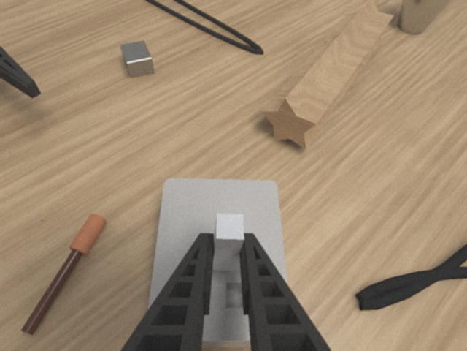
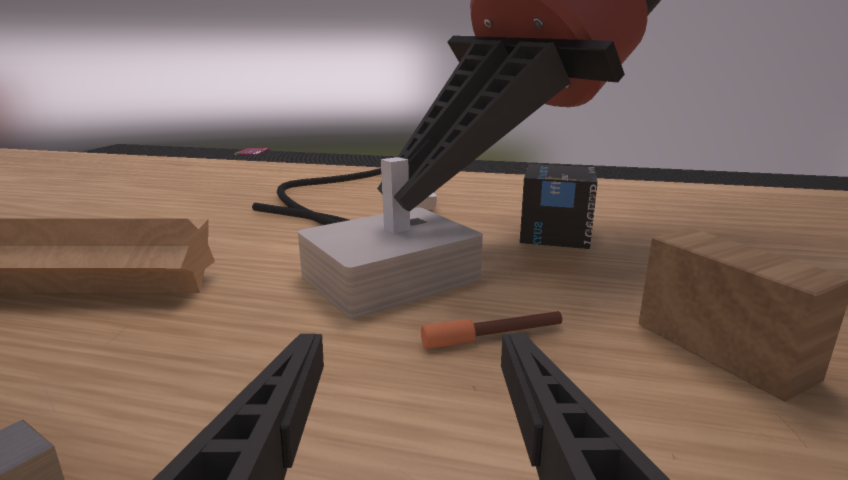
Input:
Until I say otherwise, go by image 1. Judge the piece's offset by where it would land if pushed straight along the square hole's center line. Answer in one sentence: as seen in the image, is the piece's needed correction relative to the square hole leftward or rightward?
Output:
Its needed correction is rightward.

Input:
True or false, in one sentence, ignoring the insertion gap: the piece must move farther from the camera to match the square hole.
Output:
False, it must not move farther from the camera.

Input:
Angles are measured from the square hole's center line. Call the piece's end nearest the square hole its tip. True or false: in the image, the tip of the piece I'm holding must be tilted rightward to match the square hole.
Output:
True

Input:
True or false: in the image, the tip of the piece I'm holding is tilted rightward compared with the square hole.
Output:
False
